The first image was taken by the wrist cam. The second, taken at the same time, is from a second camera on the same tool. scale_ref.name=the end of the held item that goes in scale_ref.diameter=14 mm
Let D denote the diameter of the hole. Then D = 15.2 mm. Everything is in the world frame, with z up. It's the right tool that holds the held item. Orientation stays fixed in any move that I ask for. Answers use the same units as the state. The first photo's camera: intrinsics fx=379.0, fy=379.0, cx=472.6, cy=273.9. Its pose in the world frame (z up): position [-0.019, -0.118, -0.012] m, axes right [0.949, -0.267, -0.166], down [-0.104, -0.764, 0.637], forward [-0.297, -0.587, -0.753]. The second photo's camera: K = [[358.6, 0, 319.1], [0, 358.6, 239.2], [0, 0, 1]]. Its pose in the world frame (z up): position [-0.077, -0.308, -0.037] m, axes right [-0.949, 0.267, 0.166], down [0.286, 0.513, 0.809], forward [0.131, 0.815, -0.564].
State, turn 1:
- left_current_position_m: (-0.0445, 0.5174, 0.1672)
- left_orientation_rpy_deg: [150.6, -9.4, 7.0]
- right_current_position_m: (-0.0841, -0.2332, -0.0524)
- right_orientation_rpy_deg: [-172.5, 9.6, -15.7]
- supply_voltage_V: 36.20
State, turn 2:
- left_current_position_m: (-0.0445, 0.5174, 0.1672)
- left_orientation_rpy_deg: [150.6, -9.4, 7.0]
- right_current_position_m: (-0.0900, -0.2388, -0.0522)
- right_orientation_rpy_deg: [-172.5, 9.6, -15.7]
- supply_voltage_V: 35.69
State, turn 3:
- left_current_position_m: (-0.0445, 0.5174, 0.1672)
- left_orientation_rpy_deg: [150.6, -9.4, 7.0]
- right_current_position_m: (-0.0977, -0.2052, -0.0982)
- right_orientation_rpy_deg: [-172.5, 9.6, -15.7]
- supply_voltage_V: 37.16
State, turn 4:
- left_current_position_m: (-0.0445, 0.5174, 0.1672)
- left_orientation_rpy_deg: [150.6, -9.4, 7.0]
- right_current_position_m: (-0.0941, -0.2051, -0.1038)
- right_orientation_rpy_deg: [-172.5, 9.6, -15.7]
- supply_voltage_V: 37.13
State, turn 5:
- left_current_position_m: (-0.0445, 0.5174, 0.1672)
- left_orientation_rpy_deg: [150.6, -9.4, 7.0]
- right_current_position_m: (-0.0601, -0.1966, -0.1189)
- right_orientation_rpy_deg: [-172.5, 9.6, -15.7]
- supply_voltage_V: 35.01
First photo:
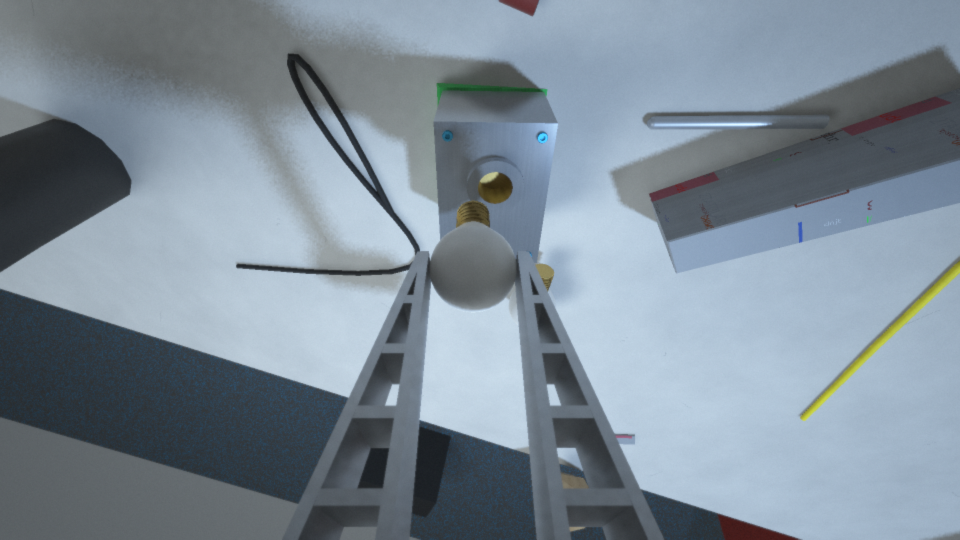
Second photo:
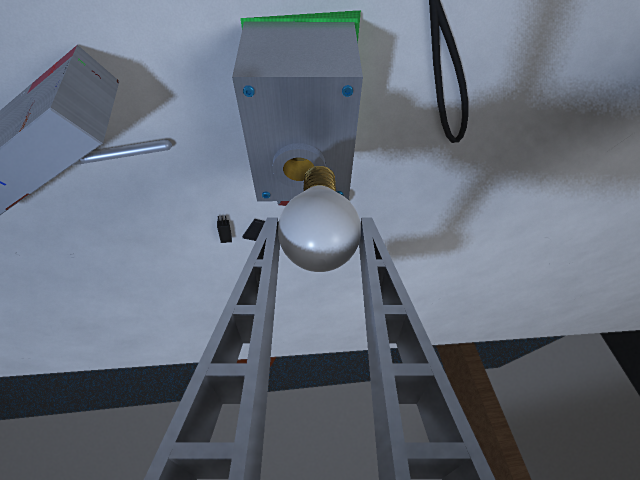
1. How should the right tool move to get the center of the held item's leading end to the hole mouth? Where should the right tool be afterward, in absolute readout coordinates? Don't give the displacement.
(-0.0511, -0.1932, -0.1313)
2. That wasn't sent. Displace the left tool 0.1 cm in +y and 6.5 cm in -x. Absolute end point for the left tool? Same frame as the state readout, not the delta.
(-0.1095, 0.5184, 0.1672)
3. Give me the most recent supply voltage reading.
35.01 V
